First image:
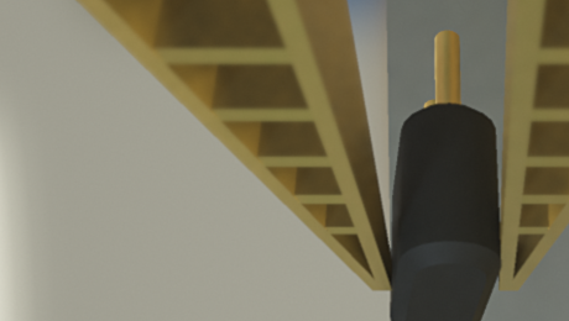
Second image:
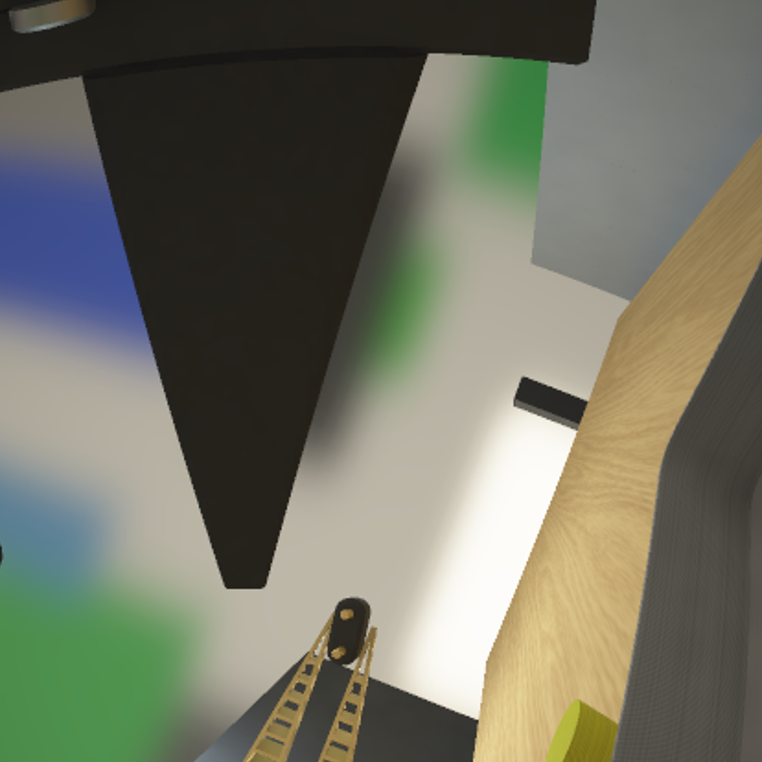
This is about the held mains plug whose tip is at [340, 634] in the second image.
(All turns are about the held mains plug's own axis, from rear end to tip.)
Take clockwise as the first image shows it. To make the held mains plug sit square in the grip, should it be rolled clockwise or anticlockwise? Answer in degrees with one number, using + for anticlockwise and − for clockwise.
9

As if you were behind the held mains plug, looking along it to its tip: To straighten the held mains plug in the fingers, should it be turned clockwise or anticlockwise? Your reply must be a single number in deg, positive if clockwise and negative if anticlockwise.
-9

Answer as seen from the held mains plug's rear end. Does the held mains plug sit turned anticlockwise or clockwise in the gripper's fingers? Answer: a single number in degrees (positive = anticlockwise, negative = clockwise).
-9

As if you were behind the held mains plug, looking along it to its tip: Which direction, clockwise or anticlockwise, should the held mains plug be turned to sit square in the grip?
Anticlockwise
